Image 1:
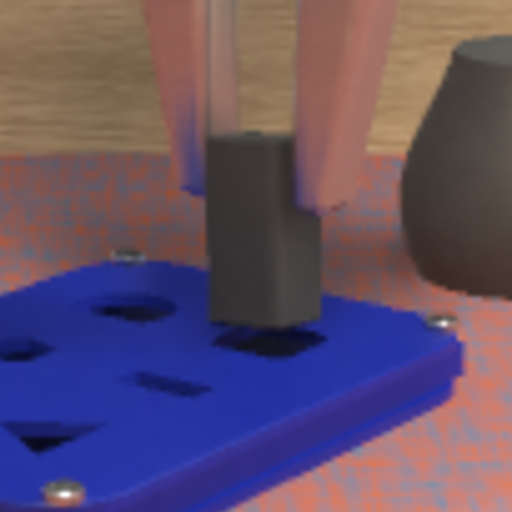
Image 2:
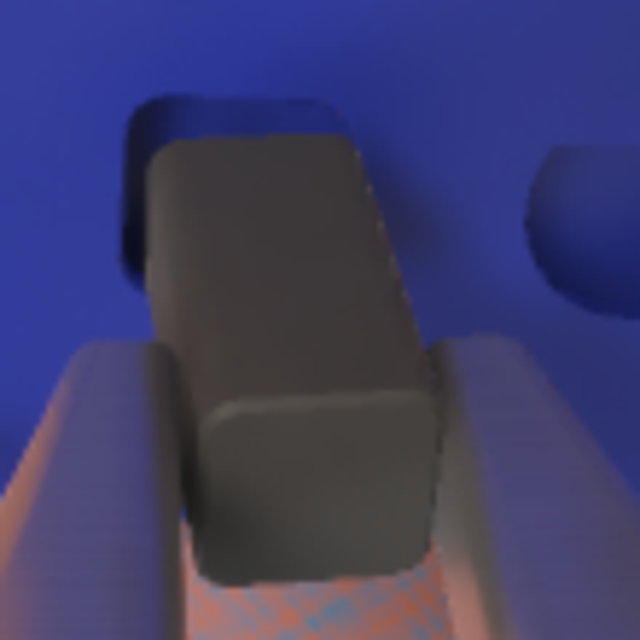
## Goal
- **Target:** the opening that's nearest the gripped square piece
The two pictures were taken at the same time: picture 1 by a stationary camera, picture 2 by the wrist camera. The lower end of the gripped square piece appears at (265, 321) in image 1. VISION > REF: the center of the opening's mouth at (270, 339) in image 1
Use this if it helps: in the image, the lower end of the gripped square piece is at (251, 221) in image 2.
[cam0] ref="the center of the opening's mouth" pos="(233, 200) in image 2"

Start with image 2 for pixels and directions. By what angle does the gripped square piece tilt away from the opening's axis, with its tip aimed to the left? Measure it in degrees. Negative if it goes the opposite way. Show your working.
Tip at (251, 221)
30 mm back along its center line: (318, 492)
If it were straight, that would be at (278, 441)
The difference has a component of 34.2 px to the right
At about 16.71 px/mm, that's 34.2 / 16.71 = 2.0 mm
Its back end leans asin(2.0 / 30) = 4° that way, so its tip points to the left
Answer: 4
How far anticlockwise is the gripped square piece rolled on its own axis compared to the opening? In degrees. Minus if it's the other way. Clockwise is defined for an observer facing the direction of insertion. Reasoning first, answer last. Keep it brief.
Across its tip, its midline runs from (154, 225) to (347, 216)
Matched to the opening, that would run from (154, 222) to (347, 219)
So it's rolled about 3° anticlockwise
Answer: 3
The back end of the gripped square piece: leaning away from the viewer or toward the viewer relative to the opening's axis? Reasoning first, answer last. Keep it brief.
Tip at (251, 221)
30 mm back along its center line: (318, 492)
If it were straight, that would be at (278, 441)
The difference has a component of 58.6 px away from the viewer
At about 13.98 px/mm, that's 58.6 / 13.98 = 4.2 mm
Its back end leans asin(4.2 / 30) = 8° that way, so its tip points toward the viewer
Answer: away
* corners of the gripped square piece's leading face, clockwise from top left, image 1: (206, 323), (253, 313), (322, 320), (277, 330)
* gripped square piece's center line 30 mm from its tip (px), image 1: (262, 138)
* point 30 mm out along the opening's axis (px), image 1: (267, 162)
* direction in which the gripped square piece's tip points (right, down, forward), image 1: [-0.02, 0.96, 0.27]
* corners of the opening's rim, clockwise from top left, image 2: (130, 96), (350, 104), (332, 299), (120, 292)
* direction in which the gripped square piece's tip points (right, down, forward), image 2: [-0.09, -0.43, 0.90]
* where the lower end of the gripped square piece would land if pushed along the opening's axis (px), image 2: (249, 203)
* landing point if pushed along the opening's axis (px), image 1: (265, 338)
